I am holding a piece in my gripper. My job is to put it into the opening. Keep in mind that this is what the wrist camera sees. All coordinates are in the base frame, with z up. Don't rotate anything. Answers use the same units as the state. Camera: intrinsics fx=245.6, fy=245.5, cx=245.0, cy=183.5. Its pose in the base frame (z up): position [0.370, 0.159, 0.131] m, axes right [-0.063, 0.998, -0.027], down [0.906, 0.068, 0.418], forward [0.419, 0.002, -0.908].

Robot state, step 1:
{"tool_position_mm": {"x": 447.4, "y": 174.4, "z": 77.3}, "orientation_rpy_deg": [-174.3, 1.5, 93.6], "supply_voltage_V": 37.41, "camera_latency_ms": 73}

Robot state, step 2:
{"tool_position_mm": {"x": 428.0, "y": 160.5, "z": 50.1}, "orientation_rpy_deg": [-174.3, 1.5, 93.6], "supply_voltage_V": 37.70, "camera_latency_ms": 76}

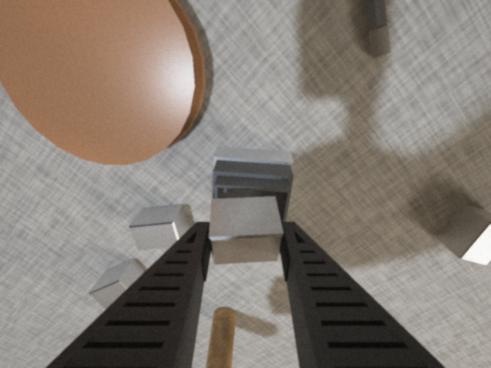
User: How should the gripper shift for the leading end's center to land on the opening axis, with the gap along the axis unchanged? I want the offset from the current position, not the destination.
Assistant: {"x": 4.3, "y": 3.5, "z": -0.3}
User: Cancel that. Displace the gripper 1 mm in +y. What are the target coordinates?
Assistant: {"x": 428.0, "y": 161.5, "z": 50.1}
